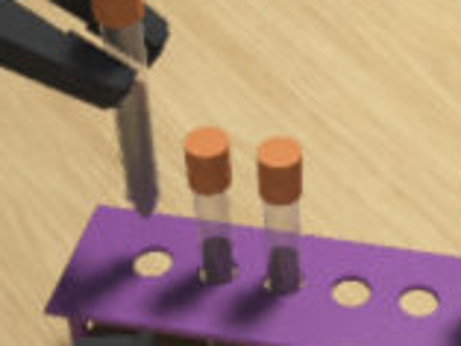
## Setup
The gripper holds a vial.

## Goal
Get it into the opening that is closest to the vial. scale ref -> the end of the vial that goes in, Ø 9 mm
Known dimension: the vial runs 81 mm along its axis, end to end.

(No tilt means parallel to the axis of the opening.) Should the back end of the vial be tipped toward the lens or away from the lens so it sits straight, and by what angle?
Away from the lens, 4°

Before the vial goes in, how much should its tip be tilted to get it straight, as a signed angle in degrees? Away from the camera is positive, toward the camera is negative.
-4°

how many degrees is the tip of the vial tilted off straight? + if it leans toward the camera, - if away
-4°

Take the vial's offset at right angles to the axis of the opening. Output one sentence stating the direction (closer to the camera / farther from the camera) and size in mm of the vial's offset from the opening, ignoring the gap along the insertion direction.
The vial is 2.9 mm farther from the camera.

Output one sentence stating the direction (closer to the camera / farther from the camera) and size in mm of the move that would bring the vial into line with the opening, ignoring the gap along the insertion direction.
Move it 2.9 mm closer to the camera.

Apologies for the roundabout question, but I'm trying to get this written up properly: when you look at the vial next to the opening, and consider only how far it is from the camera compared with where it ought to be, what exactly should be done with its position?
Move it closer to the camera
